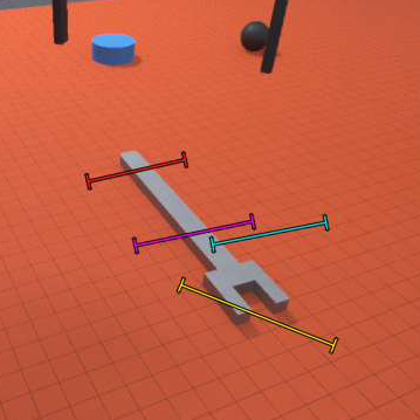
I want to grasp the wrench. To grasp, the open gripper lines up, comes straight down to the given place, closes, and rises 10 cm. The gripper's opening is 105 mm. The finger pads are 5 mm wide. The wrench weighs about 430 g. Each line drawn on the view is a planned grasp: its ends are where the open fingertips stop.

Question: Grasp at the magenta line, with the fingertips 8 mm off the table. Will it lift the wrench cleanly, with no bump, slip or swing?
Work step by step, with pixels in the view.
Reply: Open fingertips: [135, 245] and [252, 221]
Way in: clear.
The fingers overlap it by 4 mm from their tips.
Width at the pads: 19 mm
Once gripped, the pads press on it head-on.
Weight: about 430 g
Center of mass: [188, 226], 12 mm horizontally from the middle of where it's gripped
The pads can hold that.
Answer: Yes.
